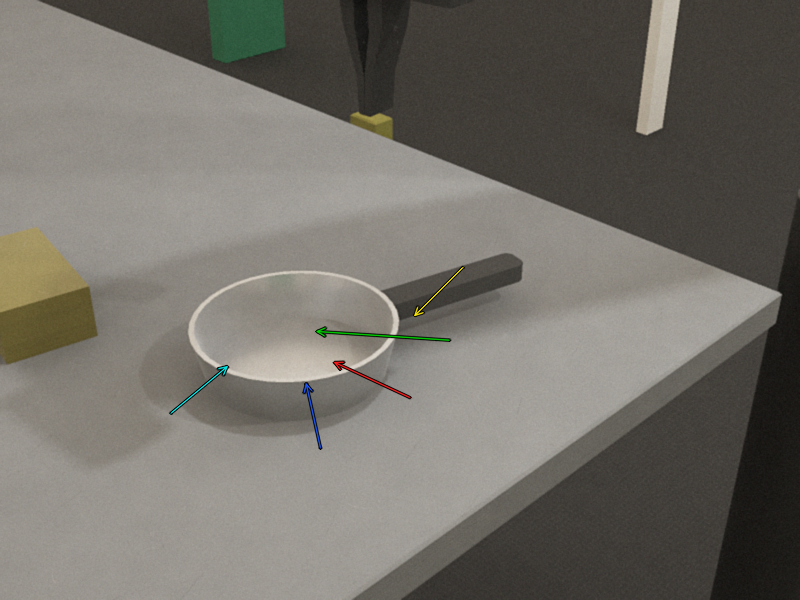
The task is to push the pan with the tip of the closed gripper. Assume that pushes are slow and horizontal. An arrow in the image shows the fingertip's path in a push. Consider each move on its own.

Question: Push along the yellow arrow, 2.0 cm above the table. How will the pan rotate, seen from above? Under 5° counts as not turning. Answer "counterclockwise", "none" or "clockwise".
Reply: clockwise

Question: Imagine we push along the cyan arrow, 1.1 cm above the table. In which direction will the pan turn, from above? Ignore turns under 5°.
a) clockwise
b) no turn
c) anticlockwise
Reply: a

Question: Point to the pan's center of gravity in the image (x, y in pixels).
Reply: (309, 347)
